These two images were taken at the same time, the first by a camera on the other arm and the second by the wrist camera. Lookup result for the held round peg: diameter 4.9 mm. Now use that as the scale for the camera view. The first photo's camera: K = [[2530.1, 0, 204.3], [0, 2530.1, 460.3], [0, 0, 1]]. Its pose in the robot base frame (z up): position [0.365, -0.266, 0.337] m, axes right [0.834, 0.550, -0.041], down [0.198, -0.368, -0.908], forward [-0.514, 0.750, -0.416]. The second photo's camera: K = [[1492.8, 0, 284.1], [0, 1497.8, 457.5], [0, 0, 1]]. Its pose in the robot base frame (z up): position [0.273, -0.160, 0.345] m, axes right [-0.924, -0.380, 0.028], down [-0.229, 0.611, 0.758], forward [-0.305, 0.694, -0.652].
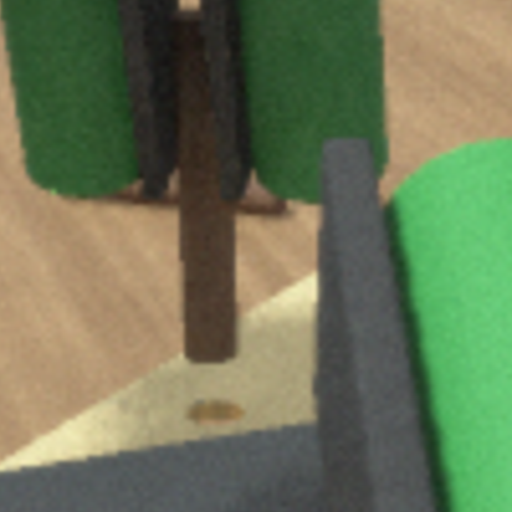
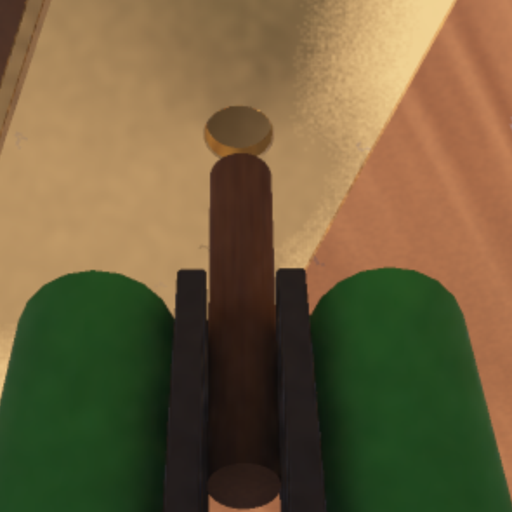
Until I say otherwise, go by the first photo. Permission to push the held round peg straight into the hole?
Yes. It's lined up and straight, so guide it straight in.
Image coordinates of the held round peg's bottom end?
(211, 354)
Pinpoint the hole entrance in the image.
(215, 412)
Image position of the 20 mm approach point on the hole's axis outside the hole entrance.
(206, 206)
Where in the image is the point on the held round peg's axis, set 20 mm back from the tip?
(203, 142)
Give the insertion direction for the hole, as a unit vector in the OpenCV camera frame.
[0.04, 0.91, 0.42]
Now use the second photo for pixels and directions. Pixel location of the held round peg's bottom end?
(240, 177)
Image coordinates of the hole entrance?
(239, 135)
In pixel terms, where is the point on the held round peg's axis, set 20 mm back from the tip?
(242, 360)
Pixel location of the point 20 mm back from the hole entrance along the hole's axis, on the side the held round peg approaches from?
(241, 302)
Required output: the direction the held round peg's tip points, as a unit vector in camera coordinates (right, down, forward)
[-0.03, -0.77, 0.64]
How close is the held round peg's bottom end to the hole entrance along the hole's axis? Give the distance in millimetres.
5.8 mm
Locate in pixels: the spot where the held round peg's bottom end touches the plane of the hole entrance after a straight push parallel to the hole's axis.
(240, 132)
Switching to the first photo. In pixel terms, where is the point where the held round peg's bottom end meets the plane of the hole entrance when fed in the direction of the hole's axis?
(213, 413)
